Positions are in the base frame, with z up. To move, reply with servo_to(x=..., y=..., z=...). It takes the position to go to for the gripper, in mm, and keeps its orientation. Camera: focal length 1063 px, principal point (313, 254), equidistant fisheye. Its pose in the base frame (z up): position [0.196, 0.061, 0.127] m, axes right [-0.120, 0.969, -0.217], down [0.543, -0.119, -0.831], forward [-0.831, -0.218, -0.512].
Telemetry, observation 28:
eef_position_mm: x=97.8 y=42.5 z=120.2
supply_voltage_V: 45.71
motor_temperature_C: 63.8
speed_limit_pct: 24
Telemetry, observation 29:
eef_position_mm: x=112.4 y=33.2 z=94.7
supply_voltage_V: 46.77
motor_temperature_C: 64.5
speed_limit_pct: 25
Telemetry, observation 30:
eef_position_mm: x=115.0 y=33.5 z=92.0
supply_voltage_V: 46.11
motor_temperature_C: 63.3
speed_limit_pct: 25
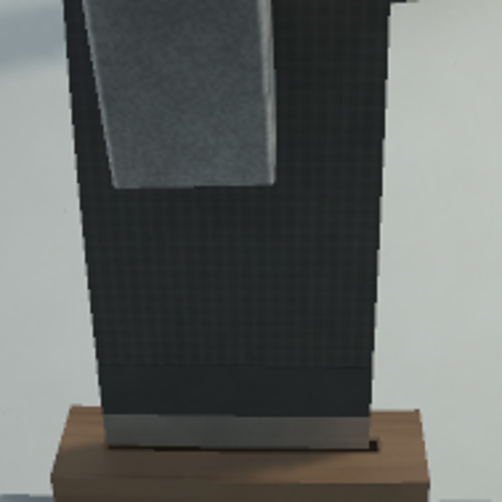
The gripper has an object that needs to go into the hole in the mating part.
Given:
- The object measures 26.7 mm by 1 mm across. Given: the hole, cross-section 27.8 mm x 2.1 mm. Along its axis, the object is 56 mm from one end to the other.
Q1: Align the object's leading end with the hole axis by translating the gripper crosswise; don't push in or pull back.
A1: servo_to(x=114.7, y=33.9, z=91.9)

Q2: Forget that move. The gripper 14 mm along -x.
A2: servo_to(x=101.0, y=33.5, z=92.0)

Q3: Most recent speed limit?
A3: 25%
